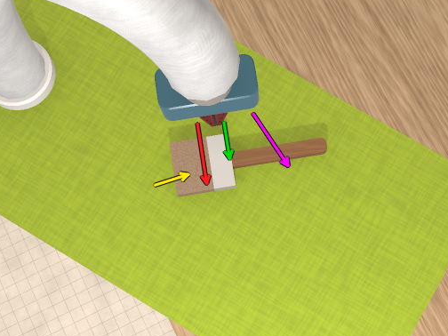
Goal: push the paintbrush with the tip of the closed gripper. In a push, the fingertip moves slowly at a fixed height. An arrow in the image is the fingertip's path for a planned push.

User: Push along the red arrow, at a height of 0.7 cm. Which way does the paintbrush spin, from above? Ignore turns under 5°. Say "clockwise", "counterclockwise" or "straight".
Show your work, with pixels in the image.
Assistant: The push goes from (197, 123) to (206, 183).
In the image, it goes mostly down.
The center of mass is at (229, 160).
The push's line passes left of the center of mass.
Pushing down, left of the center of mass, turns it counterclockwise.
Answer: counterclockwise
